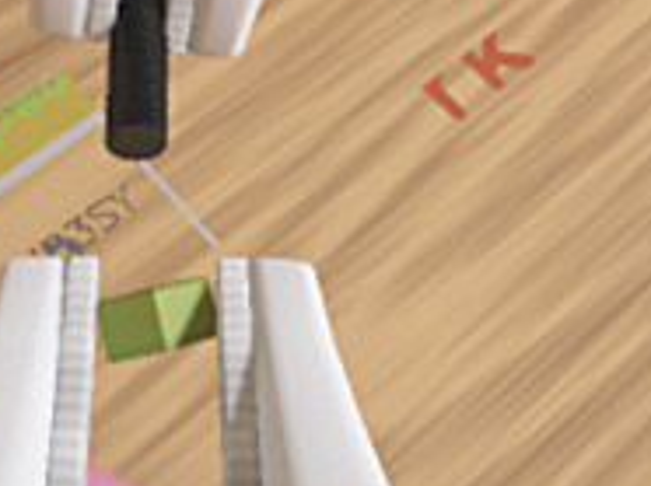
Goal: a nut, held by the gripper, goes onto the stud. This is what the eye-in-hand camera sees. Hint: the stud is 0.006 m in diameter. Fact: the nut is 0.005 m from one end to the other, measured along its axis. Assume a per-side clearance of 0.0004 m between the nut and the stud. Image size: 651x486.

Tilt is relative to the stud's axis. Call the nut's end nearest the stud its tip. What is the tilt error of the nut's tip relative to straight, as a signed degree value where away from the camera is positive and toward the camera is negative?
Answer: -25.3°

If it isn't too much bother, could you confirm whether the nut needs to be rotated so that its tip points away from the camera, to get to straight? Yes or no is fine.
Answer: Yes

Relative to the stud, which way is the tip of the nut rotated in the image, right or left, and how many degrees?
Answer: Left, 14.8 degrees

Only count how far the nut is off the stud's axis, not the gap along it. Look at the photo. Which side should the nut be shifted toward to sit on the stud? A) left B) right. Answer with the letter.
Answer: A

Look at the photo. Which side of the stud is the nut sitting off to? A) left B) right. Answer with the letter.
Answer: B
